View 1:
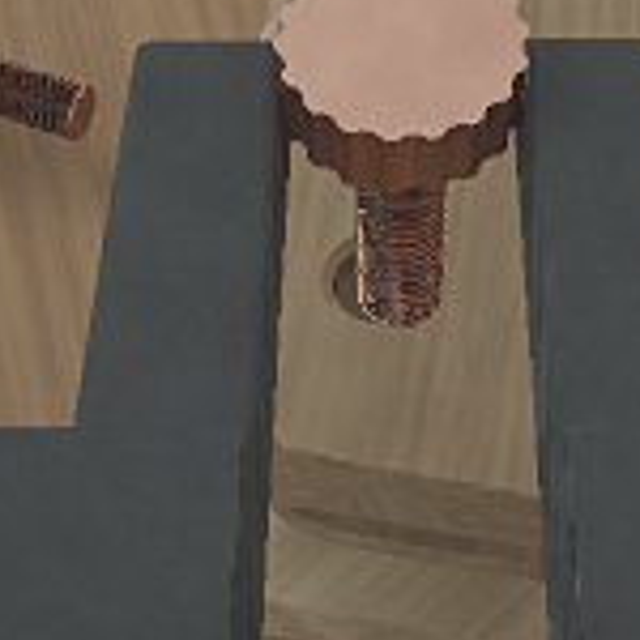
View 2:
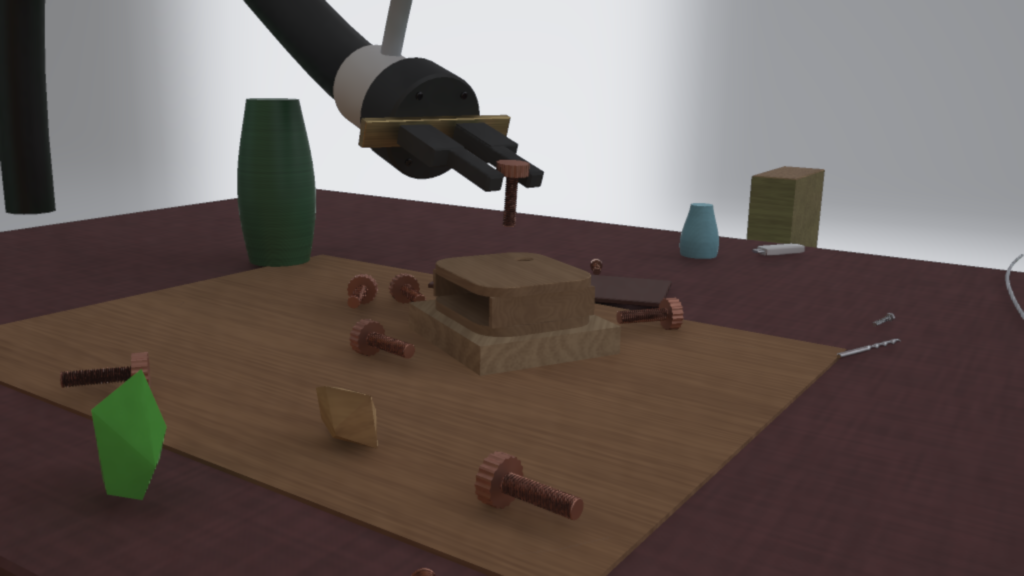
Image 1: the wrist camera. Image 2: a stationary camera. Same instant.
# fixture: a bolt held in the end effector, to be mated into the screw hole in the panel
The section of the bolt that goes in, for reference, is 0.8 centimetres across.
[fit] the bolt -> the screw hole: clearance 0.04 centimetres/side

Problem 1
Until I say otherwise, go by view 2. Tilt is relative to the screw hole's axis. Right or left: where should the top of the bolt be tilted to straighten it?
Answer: left
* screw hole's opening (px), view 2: (523, 259)
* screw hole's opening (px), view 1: (374, 279)
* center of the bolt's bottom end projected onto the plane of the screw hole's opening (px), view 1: (401, 375)
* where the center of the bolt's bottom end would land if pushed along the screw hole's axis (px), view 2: (508, 256)
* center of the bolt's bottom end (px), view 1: (401, 294)
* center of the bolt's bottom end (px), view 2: (509, 225)
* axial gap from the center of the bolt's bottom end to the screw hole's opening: 18.7 mm
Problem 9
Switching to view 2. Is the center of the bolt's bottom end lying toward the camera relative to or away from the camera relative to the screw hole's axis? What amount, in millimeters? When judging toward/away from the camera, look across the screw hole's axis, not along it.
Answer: 6.7 mm away
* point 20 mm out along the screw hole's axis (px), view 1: (371, 183)
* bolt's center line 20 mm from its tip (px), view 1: (401, 170)
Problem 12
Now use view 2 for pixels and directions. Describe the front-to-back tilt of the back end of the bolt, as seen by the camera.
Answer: Leaning toward the camera
